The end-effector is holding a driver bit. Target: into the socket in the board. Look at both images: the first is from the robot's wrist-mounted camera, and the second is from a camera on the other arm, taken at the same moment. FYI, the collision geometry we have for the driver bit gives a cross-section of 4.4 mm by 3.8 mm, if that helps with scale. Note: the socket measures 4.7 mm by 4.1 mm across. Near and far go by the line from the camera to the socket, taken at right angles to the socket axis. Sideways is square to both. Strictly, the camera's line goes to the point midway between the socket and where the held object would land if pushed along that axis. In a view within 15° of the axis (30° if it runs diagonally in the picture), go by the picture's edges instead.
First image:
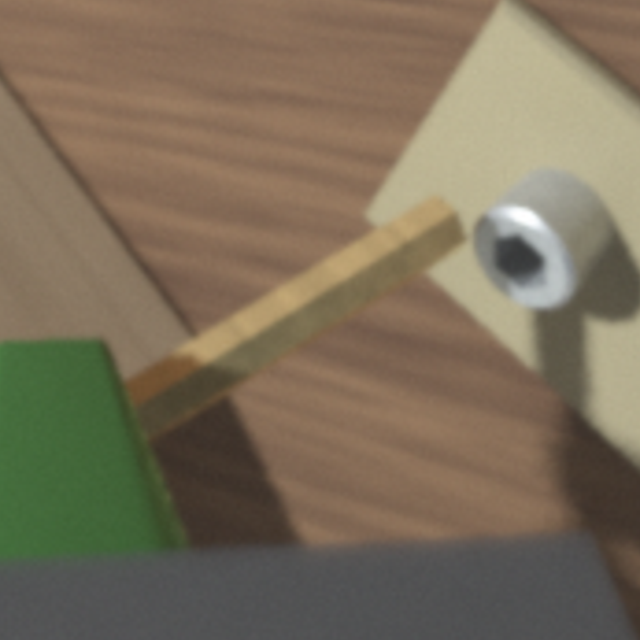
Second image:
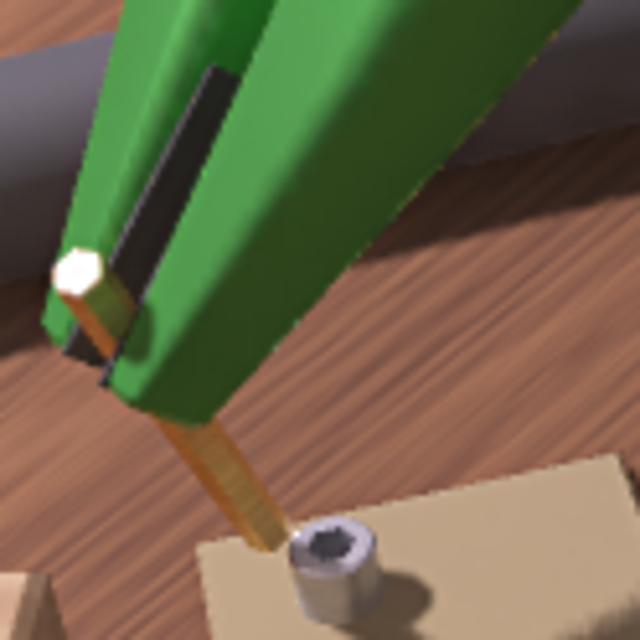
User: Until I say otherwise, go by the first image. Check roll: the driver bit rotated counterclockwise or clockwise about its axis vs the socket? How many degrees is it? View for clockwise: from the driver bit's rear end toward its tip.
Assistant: counterclockwise, 24°
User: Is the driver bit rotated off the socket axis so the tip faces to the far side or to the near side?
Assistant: near side
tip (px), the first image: (450, 220)
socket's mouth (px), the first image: (519, 261)
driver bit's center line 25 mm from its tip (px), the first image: (149, 404)
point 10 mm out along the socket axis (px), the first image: (442, 338)
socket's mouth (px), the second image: (331, 544)
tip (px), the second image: (269, 534)
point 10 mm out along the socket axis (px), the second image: (313, 459)
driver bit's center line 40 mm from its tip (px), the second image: (98, 300)
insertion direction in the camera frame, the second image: [0.13, 0.77, 0.62]
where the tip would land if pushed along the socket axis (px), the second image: (273, 551)
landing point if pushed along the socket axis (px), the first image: (466, 205)
